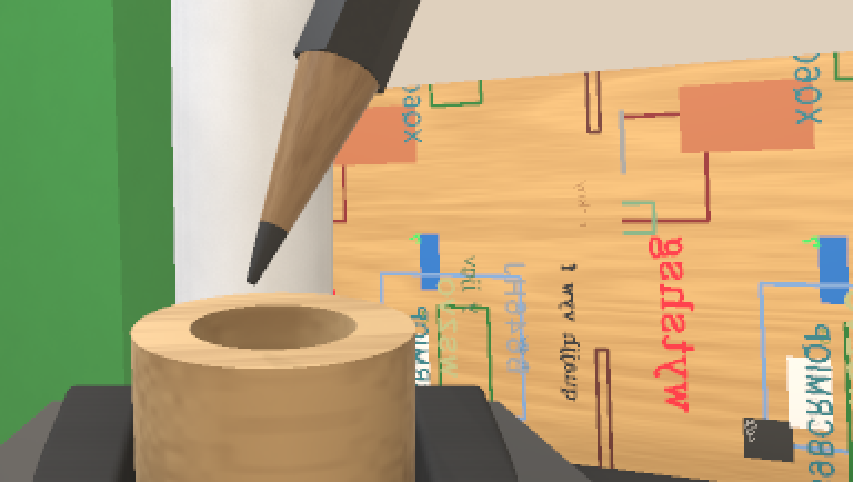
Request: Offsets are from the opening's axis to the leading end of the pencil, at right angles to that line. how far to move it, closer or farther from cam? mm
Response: farther, 1.4 mm
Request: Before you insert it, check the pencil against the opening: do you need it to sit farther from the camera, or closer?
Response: Farther
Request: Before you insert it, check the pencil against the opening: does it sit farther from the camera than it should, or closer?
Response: Closer
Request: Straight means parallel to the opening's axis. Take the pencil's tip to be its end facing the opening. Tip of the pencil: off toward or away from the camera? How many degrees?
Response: Toward, 24.5°
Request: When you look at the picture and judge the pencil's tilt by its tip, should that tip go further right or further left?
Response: The tip should go further right.
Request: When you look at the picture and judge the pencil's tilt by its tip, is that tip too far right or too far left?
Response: The tip is too far left.
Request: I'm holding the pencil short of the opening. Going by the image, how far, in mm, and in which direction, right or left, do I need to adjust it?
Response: 2.0 mm, right
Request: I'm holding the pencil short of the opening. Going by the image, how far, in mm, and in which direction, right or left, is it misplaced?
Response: 2.0 mm, left
